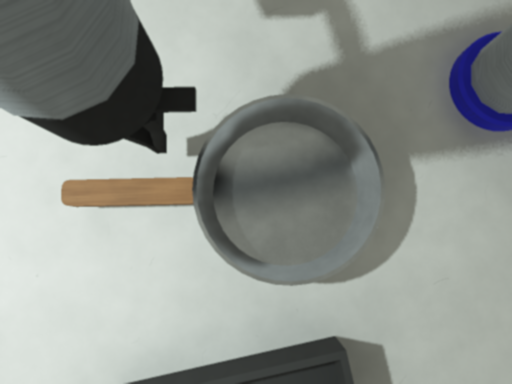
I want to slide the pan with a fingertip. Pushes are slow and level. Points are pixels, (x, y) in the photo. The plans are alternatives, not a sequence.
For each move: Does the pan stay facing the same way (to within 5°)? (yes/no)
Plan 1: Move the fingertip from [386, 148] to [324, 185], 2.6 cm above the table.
no
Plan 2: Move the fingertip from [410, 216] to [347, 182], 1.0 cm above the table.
no
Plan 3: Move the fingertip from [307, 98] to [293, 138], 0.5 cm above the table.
yes
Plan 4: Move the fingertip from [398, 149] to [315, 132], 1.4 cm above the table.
no
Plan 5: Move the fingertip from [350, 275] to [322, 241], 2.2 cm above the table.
yes
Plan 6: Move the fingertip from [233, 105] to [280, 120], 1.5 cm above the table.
no
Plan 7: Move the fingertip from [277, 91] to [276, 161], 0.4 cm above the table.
yes
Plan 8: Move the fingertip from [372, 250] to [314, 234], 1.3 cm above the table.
no
